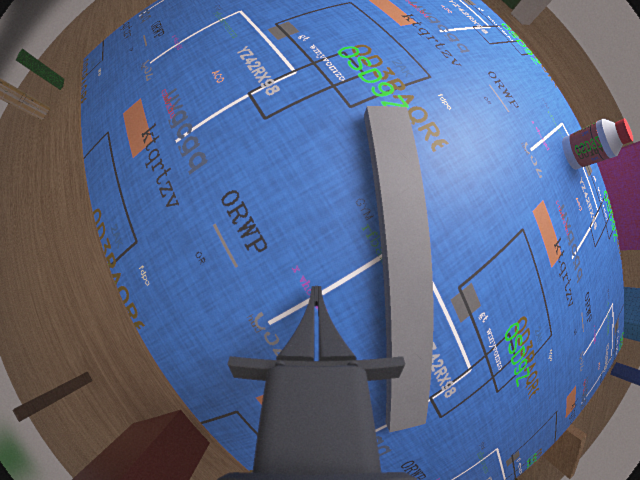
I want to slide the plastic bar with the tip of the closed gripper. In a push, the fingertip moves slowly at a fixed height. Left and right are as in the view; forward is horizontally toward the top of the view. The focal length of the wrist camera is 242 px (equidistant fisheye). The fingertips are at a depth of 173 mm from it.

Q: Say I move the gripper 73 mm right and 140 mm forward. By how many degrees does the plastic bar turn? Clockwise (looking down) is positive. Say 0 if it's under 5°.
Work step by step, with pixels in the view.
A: The push goes from (316, 288) to (402, 116).
In the view, it goes mostly up.
The center of mass is at (408, 279).
The push's line passes left of the center of mass.
Pushing up, left of the center of mass, turns it clockwise.
Answer: 11

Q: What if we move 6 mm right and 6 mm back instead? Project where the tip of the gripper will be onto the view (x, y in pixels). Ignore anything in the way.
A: (324, 296)

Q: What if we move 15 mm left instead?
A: (295, 288)

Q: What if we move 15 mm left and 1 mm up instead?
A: (295, 288)

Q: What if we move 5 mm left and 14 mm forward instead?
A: (309, 268)
